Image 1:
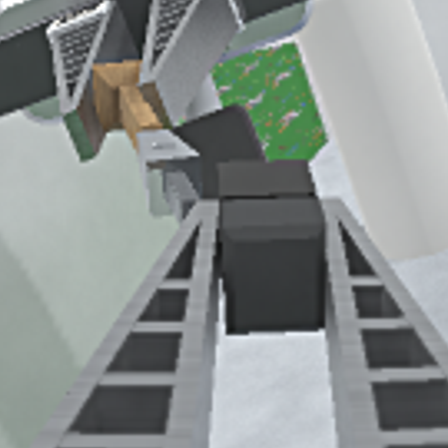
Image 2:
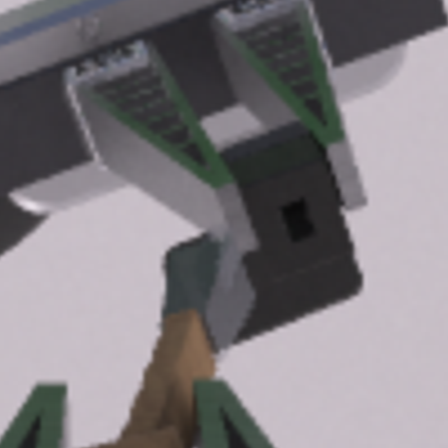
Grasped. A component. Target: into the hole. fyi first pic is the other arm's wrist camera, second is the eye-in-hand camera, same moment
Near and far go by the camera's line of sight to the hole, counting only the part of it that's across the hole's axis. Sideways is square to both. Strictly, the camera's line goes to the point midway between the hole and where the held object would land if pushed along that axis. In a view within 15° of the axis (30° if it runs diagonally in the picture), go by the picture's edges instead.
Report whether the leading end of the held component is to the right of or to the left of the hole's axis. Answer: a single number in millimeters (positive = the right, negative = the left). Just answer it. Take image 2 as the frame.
-9.6
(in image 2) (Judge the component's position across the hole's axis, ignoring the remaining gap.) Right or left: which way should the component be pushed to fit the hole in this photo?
It should be pushed to the right.
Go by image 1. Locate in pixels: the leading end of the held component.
(191, 215)
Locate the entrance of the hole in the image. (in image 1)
(263, 207)
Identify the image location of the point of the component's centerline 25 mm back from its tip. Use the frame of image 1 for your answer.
(160, 161)
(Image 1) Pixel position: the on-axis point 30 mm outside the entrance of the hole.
(252, 139)
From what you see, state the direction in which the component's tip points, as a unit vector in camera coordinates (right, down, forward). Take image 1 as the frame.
[0.24, 0.23, -0.94]
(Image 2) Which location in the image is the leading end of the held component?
(224, 241)
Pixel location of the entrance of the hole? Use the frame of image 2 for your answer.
(297, 220)
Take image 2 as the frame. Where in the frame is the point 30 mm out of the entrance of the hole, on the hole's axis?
(334, 297)
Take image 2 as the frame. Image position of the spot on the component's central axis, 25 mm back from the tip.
(200, 316)
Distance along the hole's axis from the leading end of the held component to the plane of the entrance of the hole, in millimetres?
0.8 mm
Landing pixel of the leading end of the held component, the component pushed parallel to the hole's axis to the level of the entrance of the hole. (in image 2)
(224, 239)
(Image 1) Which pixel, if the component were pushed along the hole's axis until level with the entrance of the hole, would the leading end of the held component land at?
(191, 217)
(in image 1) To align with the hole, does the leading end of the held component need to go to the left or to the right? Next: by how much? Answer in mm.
9.7 mm right
